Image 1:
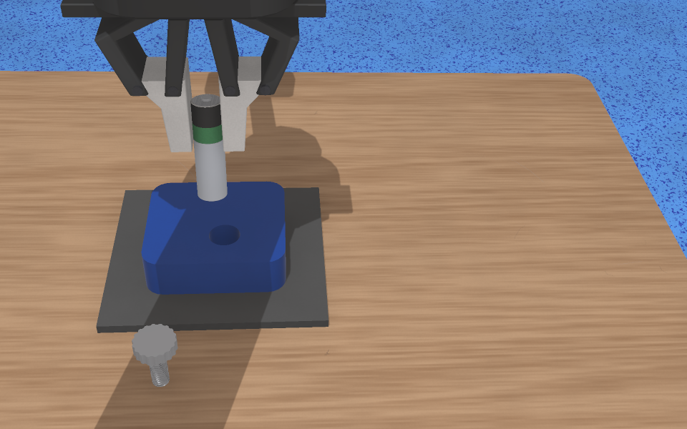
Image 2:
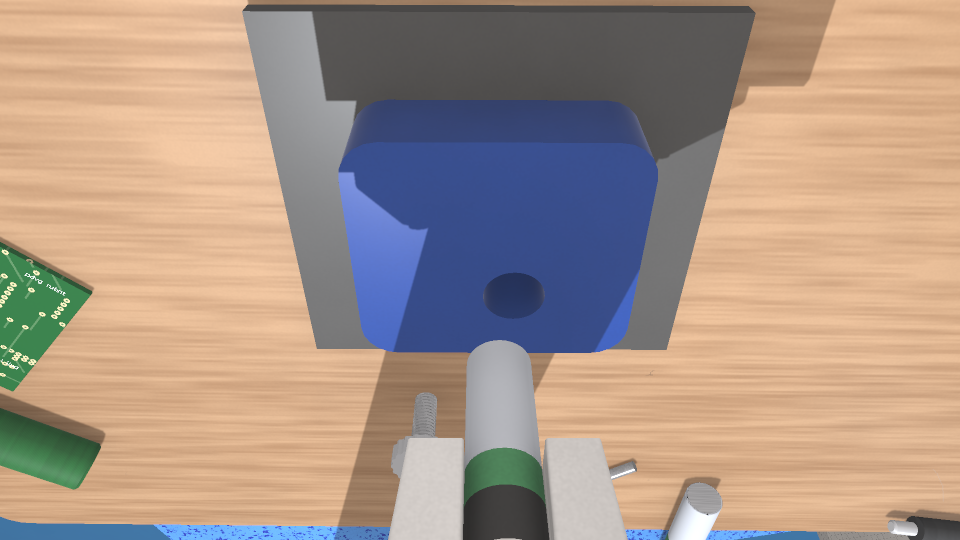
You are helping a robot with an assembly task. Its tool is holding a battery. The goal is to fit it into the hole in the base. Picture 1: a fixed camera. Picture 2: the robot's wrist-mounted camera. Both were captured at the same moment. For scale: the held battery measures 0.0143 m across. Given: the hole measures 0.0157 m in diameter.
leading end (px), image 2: (498, 364)
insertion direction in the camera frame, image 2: [0.00, -0.64, 0.77]
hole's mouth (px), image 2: (513, 296)
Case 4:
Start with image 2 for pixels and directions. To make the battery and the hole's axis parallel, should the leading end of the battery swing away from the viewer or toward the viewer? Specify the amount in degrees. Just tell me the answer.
8° toward
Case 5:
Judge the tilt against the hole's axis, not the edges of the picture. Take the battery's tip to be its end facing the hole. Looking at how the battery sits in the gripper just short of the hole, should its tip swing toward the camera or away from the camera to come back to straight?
Its tip should swing 8° toward the camera.
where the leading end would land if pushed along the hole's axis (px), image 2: (496, 290)
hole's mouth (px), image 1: (224, 234)
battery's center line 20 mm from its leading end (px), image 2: (501, 430)
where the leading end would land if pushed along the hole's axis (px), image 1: (215, 232)
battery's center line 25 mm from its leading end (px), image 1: (209, 148)
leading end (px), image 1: (212, 194)
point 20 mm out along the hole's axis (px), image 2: (517, 354)
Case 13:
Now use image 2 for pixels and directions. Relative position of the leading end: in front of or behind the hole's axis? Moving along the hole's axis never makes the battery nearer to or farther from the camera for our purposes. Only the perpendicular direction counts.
in front
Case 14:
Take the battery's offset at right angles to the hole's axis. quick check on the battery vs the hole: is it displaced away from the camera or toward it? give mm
toward the camera, 2.1 mm
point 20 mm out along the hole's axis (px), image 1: (222, 204)
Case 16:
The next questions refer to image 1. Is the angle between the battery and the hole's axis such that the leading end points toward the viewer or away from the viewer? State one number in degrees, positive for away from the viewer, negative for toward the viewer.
-8
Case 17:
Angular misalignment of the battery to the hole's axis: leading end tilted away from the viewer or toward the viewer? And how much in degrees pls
8° toward
